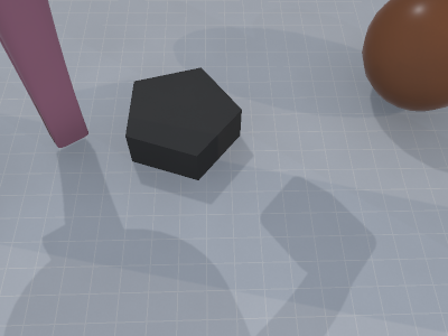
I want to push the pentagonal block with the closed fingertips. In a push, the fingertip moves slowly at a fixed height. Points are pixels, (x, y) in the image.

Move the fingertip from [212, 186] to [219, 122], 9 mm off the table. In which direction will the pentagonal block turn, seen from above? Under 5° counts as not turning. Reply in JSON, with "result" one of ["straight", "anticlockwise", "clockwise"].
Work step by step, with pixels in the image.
In the image, it goes mostly up.
The center of mass is at [181, 122].
The push's line passes right of the center of mass.
Pushing up, right of the center of mass, turns it counterclockwise.
Answer: {"result": "anticlockwise"}
